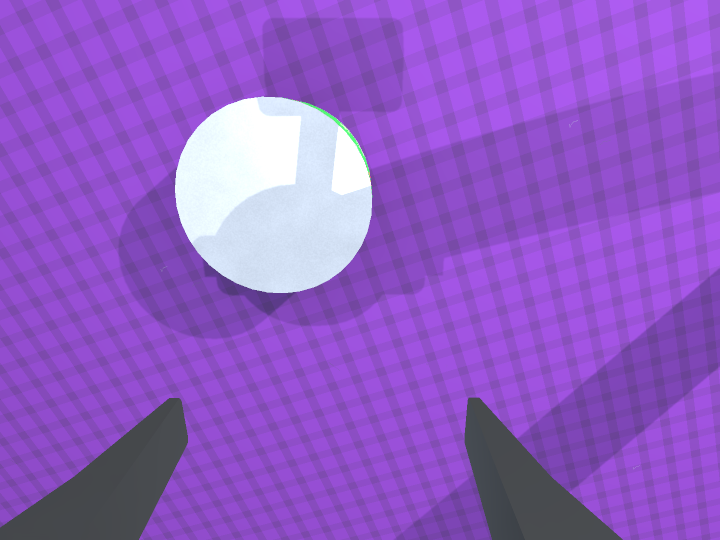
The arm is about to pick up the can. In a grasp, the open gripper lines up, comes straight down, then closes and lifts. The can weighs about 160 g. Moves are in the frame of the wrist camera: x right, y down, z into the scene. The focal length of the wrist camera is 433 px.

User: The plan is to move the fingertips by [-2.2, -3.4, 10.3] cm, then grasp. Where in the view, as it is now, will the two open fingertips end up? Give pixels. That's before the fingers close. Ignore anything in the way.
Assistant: [223, 279] and [370, 278]

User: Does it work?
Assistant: No

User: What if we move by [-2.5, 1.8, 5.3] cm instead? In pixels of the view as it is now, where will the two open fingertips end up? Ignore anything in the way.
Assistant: [175, 418] and [367, 418]

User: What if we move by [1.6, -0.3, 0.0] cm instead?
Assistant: [244, 406] and [526, 405]

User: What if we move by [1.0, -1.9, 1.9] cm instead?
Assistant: [243, 335] and [483, 334]

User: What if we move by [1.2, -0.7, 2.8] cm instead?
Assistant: [254, 368] and [480, 367]

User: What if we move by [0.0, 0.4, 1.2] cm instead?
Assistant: [201, 418] and [455, 418]

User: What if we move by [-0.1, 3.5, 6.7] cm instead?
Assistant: [246, 446] and [423, 446]

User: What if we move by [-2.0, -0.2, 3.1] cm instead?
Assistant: [162, 382] and [382, 381]
